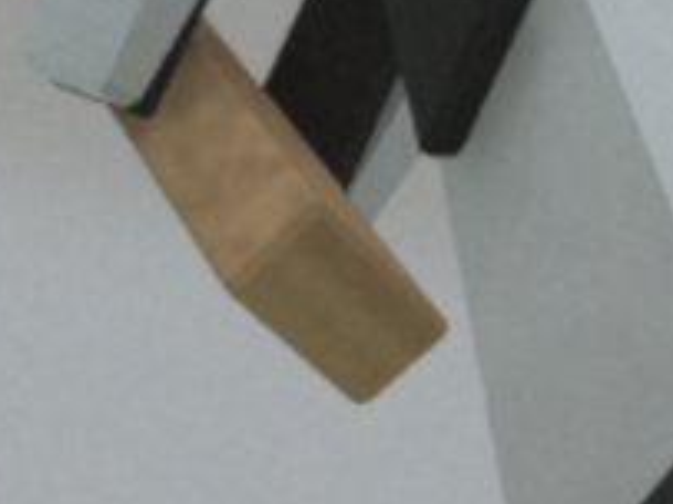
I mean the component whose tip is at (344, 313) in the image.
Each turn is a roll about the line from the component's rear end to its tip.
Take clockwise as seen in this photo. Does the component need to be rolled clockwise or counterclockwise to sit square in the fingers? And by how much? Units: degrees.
Counterclockwise, 10 deg

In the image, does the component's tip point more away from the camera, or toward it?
Toward
